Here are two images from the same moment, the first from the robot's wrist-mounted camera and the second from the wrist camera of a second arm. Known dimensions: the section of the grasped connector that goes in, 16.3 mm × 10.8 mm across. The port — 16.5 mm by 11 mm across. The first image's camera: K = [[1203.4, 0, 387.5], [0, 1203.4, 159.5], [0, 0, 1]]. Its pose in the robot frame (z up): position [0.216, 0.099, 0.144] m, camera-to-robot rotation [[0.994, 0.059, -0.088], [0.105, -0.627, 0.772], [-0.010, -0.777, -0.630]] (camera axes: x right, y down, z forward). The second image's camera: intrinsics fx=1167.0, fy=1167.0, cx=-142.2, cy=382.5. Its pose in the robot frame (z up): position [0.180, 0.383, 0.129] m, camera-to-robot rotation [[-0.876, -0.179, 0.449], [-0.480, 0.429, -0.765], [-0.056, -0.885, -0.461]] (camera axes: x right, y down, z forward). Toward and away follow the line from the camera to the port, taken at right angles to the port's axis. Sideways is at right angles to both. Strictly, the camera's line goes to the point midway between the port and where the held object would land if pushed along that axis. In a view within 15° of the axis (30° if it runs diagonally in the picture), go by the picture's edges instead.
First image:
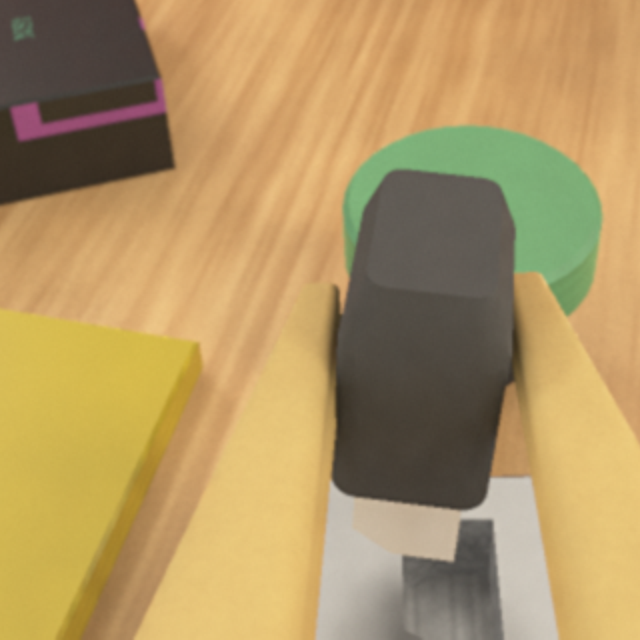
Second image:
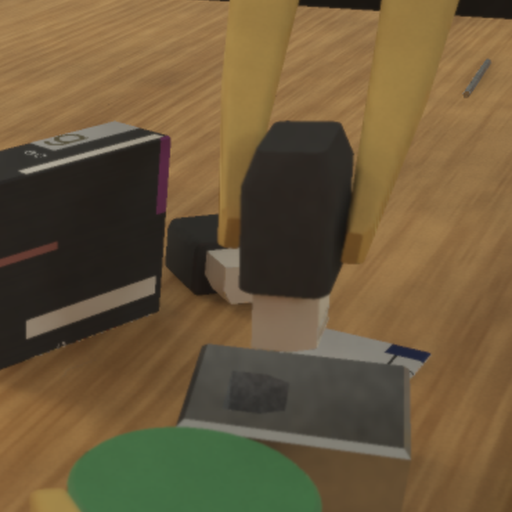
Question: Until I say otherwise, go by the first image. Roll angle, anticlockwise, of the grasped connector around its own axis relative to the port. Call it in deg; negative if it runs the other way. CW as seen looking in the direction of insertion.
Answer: -7
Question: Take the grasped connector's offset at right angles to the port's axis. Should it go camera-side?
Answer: Yes.
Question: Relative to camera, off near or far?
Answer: Far
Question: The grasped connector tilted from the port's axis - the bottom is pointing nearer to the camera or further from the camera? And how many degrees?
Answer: Nearer, 3°
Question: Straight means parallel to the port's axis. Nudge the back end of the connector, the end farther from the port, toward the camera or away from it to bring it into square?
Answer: Toward the camera
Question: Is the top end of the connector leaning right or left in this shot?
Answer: Right.
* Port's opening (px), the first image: [450, 581]
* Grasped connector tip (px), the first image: [408, 491]
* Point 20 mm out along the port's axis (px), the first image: [455, 474]
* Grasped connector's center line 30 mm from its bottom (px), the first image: [431, 287]
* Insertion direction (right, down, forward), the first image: [0.01, 0.78, 0.63]
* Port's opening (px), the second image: [257, 392]
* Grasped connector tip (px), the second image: [291, 332]
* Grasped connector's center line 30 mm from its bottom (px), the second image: [297, 176]
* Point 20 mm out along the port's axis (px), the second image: [268, 297]
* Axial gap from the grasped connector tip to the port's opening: 14.3 mm
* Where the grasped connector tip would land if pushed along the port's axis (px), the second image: [282, 400]
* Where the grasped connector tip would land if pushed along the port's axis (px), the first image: [408, 566]
